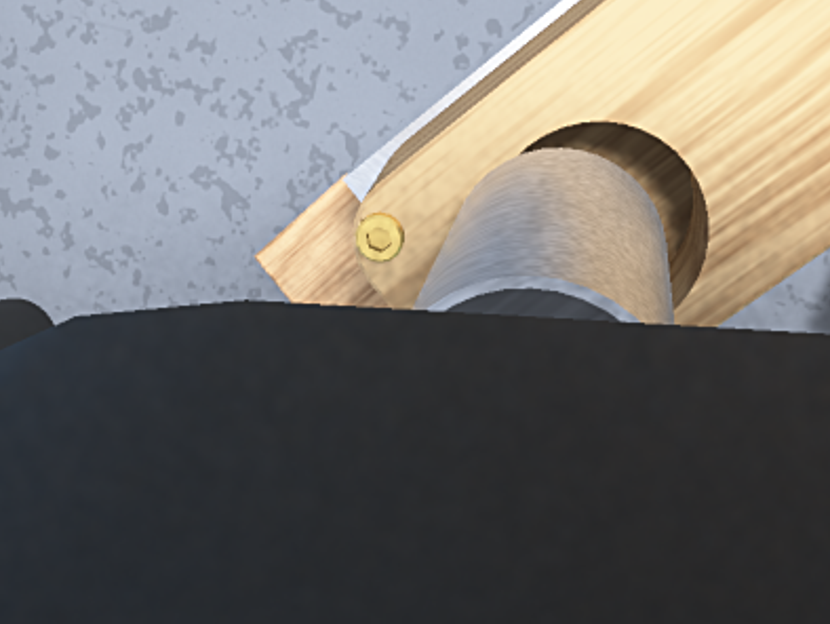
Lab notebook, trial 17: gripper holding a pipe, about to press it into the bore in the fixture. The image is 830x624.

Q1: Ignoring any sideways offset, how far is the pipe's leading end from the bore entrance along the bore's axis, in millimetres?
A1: Can't tell exactly when looking along the axis: probably 9 to 28 mm. A side view would help.

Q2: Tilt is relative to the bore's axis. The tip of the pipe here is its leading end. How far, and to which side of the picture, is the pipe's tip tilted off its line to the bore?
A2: 3° to the right
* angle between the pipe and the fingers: 3°
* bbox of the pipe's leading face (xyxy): [450, 148, 666, 359]
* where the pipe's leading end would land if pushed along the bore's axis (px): (557, 235)
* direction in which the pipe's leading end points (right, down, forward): [0.09, -0.42, 0.91]
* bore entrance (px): (596, 235)
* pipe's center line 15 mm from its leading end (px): (551, 293)
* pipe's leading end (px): (557, 257)

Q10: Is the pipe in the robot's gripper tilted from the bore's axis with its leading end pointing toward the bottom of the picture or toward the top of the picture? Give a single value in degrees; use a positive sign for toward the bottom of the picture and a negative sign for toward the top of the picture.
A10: -1
